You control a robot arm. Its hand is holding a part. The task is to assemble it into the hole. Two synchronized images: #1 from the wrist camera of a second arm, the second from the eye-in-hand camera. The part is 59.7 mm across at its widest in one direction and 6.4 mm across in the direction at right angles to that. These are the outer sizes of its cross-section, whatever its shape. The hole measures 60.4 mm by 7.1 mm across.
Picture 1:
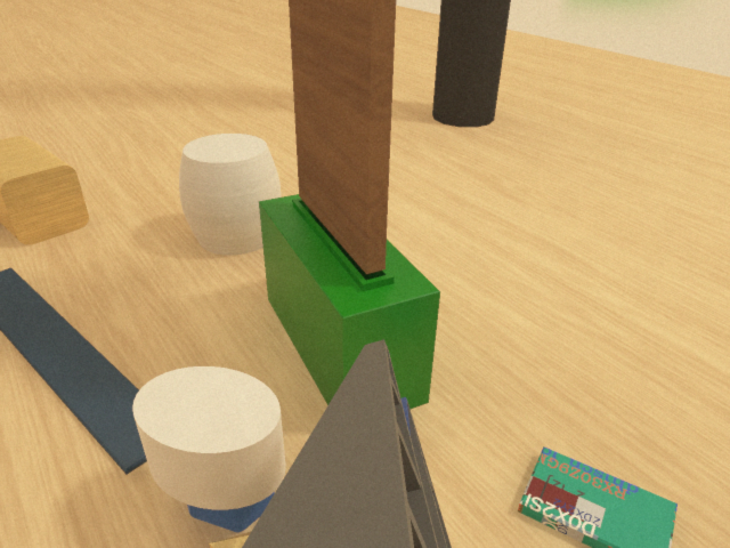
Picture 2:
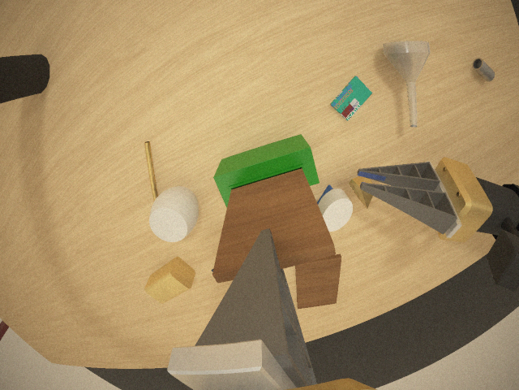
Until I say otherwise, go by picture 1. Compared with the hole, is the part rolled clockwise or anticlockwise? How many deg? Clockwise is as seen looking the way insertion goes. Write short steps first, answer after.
Across its leading end, its midline runs from [328, 231] to [345, 227]
Matched to the hole, that would run from [328, 231] to [345, 227]
So it's rolled about 0°
=> 0°
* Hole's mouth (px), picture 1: [337, 233]
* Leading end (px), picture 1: [337, 229]
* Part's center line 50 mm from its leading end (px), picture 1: [335, 81]
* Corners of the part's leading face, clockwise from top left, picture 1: [299, 196], [314, 193], [385, 269], [366, 274]
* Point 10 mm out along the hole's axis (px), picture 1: [337, 207]
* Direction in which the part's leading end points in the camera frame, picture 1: [-0.01, 0.84, 0.55]
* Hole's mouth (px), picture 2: [267, 181]
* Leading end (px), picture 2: [267, 182]
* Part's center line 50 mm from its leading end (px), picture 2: [269, 214]
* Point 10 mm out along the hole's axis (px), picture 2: [267, 186]
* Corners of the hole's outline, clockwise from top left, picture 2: [231, 188], [301, 167], [304, 174], [234, 195]
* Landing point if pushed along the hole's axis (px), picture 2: [267, 181]
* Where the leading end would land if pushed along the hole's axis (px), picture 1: [337, 233]
